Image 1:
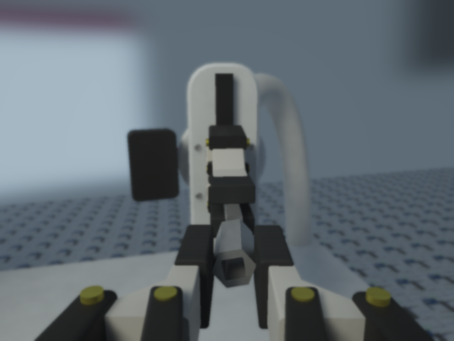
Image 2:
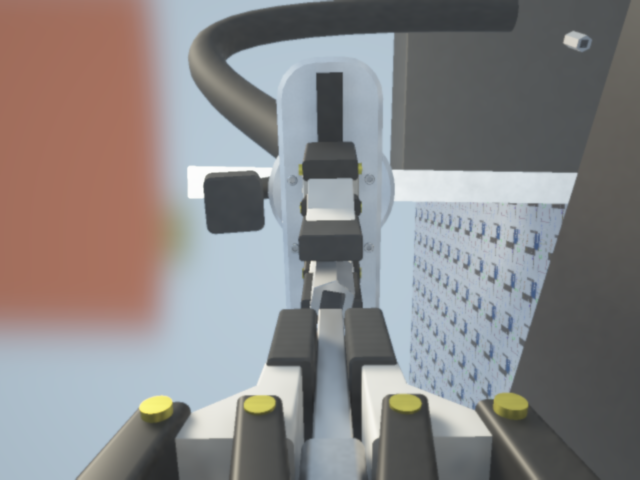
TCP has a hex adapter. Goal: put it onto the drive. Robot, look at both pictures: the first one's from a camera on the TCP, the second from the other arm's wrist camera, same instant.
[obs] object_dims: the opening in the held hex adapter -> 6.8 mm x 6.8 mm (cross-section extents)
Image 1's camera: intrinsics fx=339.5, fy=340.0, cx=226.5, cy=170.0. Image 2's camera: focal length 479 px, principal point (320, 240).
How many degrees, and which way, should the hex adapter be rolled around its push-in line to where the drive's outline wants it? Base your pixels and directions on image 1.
11° clockwise.

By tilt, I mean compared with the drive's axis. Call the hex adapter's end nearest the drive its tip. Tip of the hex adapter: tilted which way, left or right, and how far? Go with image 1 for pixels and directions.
4° to the right

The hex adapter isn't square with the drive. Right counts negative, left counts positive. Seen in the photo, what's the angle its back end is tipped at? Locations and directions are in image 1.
4°

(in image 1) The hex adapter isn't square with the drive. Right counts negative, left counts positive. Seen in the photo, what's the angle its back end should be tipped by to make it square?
-4°

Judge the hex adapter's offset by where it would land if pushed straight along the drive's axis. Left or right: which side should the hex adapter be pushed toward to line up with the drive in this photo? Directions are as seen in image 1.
right
